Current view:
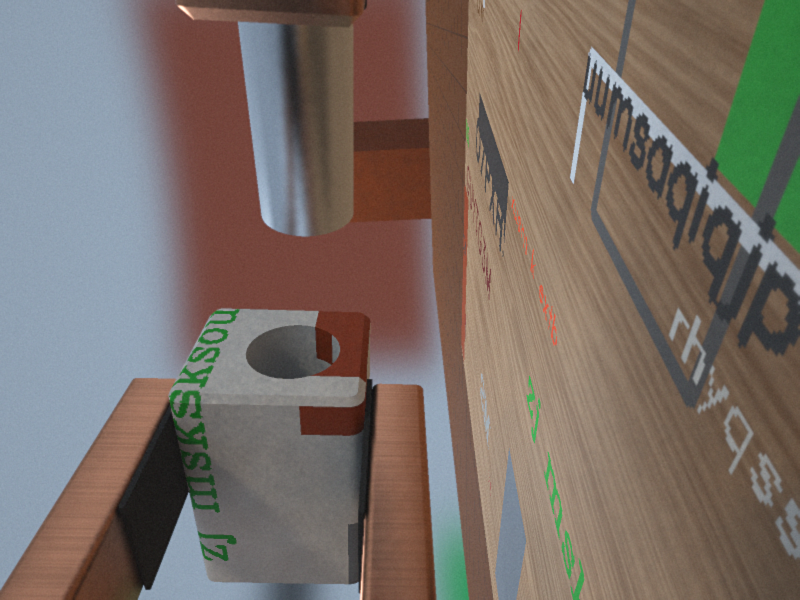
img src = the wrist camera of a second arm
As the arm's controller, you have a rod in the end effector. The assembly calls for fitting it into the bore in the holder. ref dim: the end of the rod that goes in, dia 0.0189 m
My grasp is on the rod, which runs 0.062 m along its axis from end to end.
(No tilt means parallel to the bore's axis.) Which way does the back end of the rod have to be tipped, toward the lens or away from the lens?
Away from the lens

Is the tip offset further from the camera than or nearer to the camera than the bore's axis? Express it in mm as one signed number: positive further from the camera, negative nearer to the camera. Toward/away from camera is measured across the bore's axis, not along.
6

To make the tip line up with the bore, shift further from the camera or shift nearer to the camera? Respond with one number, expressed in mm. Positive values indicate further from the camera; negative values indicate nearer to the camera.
-6

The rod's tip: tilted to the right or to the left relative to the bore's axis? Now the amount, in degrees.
1° right
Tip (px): (308, 210)
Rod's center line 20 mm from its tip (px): (302, 116)
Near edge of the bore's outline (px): (294, 378)
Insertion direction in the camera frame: [-0.04, 0.86, 0.50]
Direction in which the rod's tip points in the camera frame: [-0.05, 0.77, 0.64]
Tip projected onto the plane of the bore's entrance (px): (313, 334)
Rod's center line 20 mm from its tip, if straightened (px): (303, 111)
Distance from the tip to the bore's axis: 8 mm
